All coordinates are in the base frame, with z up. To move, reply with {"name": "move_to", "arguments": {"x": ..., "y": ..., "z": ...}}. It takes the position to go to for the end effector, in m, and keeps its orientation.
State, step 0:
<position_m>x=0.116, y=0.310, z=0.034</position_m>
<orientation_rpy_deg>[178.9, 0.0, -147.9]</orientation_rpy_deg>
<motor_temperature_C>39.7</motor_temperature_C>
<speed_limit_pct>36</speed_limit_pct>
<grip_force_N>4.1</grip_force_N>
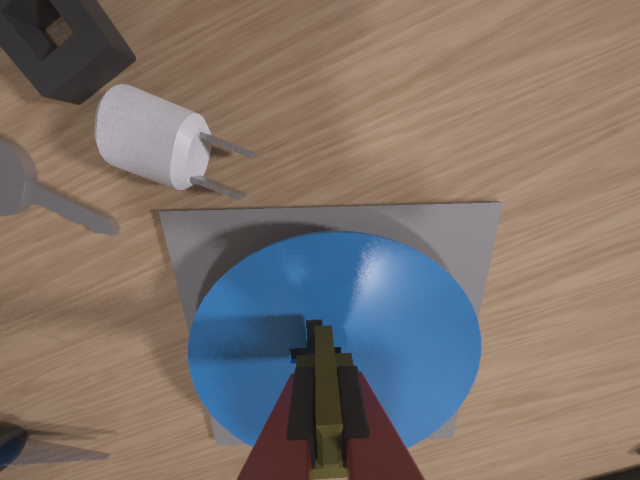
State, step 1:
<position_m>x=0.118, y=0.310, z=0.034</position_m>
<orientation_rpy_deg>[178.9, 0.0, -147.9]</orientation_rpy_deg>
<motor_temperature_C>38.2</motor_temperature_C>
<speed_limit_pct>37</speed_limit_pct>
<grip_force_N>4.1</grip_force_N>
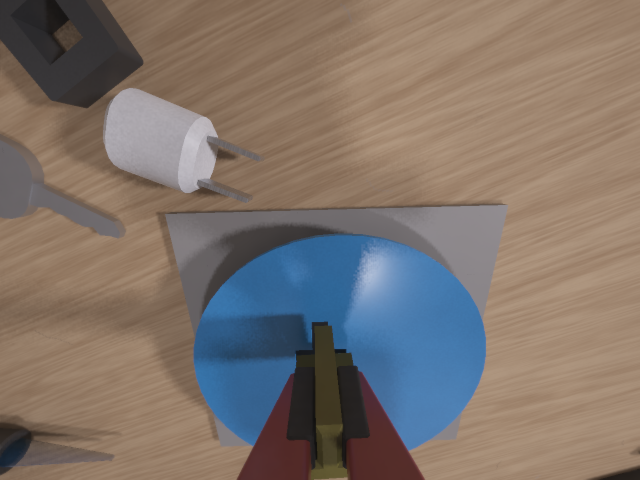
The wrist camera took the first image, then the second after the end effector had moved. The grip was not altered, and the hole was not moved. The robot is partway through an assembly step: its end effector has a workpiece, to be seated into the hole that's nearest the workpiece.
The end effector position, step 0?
x=0.116, y=0.310, z=0.034
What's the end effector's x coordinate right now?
0.118 m
